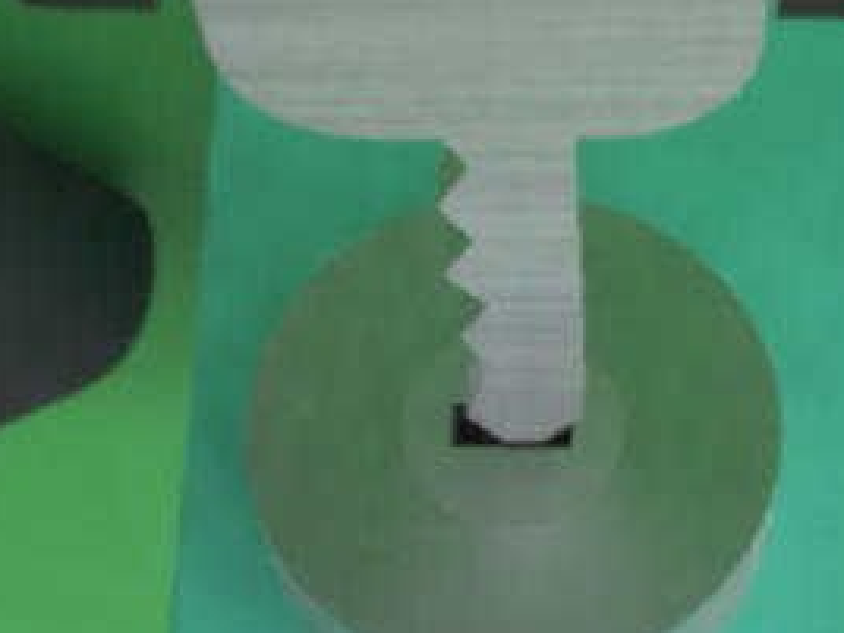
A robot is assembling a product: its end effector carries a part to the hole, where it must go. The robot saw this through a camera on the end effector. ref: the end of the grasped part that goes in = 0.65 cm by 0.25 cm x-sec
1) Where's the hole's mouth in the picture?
[512, 425]
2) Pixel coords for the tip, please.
[524, 419]
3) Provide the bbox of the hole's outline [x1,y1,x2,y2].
[450, 402, 573, 449]
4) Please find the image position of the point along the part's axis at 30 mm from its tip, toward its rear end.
[492, 91]
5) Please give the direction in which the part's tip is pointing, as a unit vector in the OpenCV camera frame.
[0.06, 0.31, 0.95]
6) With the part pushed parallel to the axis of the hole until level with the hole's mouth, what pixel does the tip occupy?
[525, 445]
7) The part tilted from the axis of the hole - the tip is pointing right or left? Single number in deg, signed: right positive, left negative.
1
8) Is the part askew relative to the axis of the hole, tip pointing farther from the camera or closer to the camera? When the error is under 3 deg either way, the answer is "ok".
ok
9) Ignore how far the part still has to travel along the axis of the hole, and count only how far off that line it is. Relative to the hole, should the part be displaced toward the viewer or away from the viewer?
Away from the viewer
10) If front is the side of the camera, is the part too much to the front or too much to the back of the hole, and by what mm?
Too much to the front, 1.3 mm.
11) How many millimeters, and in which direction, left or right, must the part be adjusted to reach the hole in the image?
0.7 mm, left
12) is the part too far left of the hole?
no
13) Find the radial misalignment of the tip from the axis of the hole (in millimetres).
1.4 mm
